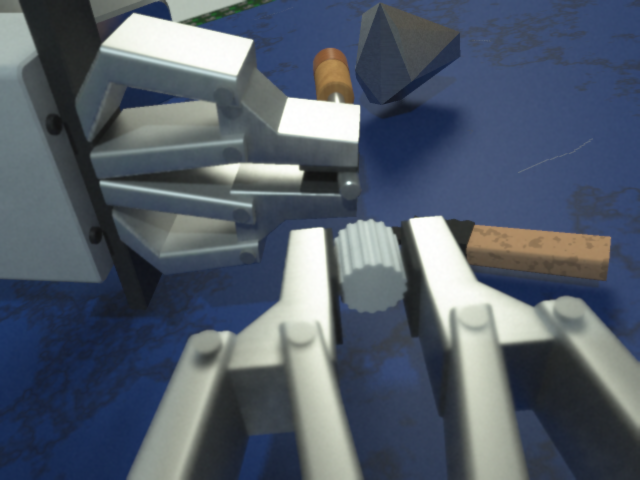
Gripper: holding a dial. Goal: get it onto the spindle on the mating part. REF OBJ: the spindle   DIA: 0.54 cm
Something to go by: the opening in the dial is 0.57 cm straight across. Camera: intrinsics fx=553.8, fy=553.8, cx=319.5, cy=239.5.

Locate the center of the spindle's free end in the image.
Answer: [350, 191]

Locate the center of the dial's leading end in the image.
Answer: [365, 244]

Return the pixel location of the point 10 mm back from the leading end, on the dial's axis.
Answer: [370, 275]

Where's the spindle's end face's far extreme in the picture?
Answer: [351, 200]

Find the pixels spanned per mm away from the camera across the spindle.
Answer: 3.3

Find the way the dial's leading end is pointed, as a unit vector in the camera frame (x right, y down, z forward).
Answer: [-0.05, -0.64, 0.77]

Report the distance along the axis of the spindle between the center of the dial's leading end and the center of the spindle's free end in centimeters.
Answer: 1.79 cm

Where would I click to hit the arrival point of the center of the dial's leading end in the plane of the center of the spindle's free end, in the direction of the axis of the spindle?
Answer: [356, 197]

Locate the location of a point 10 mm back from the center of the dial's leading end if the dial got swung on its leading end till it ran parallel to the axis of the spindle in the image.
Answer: [370, 275]

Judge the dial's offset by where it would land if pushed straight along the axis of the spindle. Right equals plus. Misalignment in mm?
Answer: 1.3 mm

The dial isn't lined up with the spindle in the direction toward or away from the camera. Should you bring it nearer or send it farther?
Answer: Nearer

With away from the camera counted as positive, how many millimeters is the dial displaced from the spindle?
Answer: 2.1 mm
